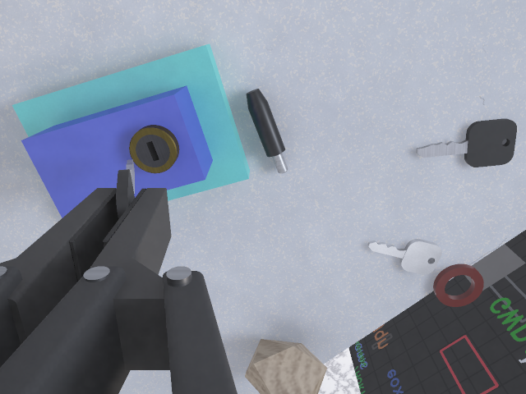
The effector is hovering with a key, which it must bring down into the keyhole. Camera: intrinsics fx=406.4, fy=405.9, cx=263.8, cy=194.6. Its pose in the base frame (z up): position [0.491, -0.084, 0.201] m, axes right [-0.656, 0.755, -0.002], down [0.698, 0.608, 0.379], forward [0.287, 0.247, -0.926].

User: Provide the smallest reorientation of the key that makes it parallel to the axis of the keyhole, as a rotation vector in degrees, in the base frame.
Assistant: [17, 3, 0]
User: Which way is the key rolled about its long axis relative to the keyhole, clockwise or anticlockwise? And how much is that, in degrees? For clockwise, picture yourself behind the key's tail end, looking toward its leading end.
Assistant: 16° clockwise
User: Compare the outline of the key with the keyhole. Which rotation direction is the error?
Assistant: Clockwise
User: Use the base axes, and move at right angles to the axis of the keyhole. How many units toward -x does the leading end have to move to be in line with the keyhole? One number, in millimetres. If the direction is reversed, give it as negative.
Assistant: 5.4
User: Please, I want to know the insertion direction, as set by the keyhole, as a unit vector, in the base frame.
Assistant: [0.00, 0.00, -1.00]
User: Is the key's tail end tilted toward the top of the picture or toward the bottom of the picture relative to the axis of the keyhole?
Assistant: Down
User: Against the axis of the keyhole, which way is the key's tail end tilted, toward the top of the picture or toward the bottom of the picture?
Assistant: Down
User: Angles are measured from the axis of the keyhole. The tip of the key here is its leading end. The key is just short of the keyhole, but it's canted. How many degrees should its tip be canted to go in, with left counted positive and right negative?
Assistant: -15°
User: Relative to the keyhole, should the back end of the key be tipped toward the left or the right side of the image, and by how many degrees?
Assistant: Toward the left side, 15 degrees
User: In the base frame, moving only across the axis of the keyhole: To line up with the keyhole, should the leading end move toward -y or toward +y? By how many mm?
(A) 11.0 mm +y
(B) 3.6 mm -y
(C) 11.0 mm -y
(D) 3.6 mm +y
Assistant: D
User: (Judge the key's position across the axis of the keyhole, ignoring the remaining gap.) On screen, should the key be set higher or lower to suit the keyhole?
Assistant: higher
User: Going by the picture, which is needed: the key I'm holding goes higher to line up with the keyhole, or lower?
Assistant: higher
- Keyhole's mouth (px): (152, 151)
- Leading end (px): (130, 162)
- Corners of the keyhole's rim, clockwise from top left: (146, 142), (152, 141), (159, 159), (153, 161)
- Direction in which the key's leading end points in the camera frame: [-0.26, -0.50, 0.83]
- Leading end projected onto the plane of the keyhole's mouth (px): (137, 155)
